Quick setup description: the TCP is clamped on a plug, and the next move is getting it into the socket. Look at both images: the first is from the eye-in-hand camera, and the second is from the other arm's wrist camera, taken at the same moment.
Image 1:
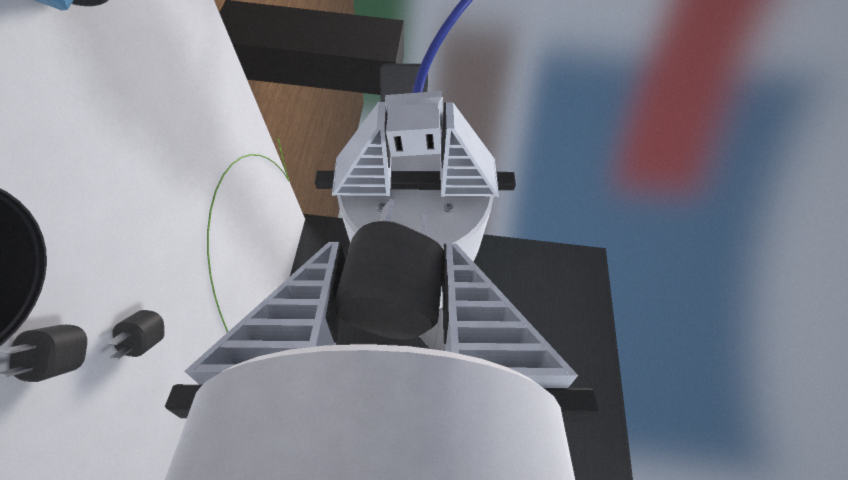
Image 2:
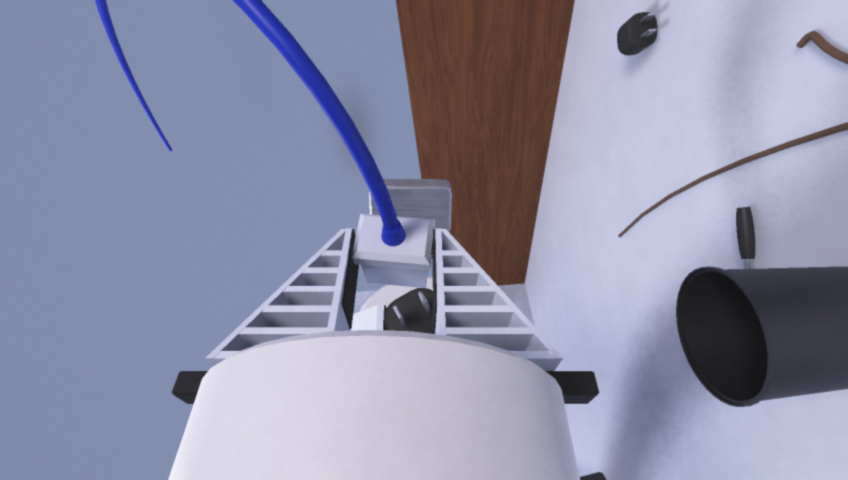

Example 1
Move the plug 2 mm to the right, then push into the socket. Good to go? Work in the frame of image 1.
Not yet. Swing the plug's rear end 6° to the right, pivoting on its tip. Turn it 36° anticlockwise, as seen from its rear end. Then make that move, and push it straight in.

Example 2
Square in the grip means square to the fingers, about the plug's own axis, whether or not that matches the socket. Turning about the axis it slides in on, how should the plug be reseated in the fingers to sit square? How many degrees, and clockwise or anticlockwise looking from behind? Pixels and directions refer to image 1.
30 degrees anticlockwise

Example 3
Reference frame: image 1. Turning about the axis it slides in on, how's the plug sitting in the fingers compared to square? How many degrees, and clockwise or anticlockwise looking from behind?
30 degrees clockwise

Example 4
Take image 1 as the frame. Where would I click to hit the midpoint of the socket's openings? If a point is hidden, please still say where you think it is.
[414, 142]

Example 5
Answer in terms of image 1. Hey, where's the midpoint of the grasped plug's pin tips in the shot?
[404, 211]

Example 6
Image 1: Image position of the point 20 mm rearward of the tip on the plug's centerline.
[396, 258]

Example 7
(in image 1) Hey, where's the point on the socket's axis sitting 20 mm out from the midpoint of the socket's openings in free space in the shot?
[412, 178]

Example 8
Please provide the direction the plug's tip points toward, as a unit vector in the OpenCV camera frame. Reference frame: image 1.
[0.11, -0.80, 0.59]

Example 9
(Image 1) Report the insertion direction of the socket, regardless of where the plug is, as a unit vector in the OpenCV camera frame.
[0.01, -0.80, 0.60]

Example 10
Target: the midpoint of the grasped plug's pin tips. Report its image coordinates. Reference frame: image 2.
[410, 304]

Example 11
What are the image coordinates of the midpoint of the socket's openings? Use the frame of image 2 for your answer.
[399, 268]

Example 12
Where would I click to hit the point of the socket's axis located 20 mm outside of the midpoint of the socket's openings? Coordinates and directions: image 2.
[402, 289]

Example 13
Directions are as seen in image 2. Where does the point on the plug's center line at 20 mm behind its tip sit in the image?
[416, 318]

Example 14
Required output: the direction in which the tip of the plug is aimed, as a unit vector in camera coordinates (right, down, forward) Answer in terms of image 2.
[-0.12, -0.48, -0.87]

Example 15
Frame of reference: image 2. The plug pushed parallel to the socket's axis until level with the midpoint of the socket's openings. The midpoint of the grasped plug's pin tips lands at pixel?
[405, 269]

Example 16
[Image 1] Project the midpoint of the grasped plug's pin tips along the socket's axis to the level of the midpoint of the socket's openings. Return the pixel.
[408, 143]

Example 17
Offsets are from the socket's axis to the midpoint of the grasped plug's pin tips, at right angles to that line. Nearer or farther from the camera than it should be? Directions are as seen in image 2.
nearer
